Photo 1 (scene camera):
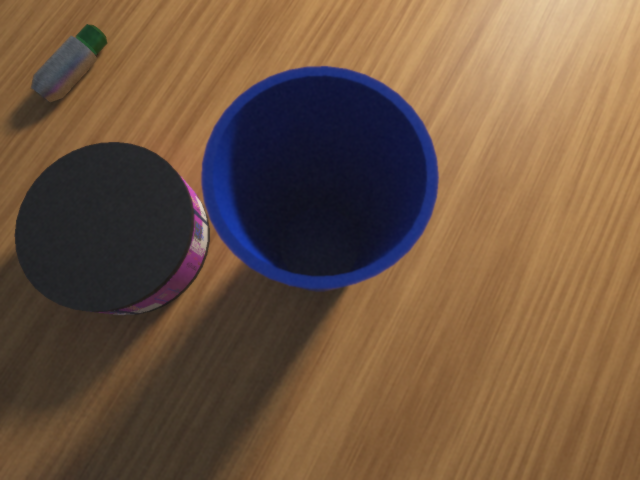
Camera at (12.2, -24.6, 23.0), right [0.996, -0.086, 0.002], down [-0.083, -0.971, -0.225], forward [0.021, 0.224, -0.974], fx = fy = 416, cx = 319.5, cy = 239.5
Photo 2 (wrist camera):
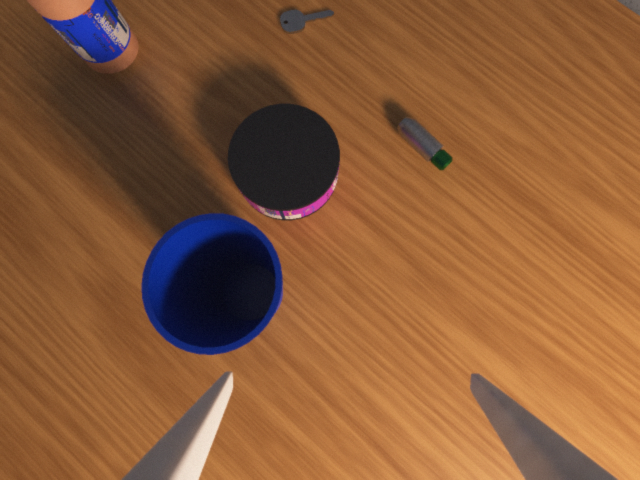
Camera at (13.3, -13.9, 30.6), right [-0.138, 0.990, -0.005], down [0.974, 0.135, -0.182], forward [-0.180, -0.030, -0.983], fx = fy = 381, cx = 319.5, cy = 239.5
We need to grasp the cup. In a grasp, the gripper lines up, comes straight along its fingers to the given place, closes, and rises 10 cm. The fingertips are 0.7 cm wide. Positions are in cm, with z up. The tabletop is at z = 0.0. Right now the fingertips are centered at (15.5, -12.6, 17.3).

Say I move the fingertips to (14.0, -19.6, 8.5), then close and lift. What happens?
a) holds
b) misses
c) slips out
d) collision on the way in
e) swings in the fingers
a
